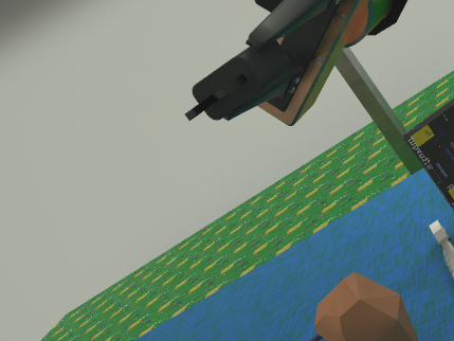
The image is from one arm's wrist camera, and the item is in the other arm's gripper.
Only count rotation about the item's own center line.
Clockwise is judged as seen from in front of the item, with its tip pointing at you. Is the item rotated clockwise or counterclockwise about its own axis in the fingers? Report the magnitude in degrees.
Clockwise, 26°
